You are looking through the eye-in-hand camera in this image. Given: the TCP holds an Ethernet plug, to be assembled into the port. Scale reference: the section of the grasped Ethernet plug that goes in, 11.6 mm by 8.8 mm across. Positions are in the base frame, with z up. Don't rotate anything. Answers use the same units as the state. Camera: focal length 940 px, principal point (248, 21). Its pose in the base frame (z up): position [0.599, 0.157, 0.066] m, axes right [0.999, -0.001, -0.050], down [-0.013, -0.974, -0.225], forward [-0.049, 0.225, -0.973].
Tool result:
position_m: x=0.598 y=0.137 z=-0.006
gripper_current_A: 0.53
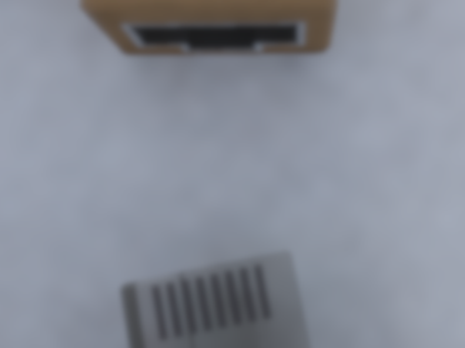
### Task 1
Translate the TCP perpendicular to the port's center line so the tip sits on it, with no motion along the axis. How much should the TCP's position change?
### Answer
x=0.001 y=0.000 z=0.001
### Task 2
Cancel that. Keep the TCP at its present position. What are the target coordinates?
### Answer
x=0.598 y=0.137 z=-0.006
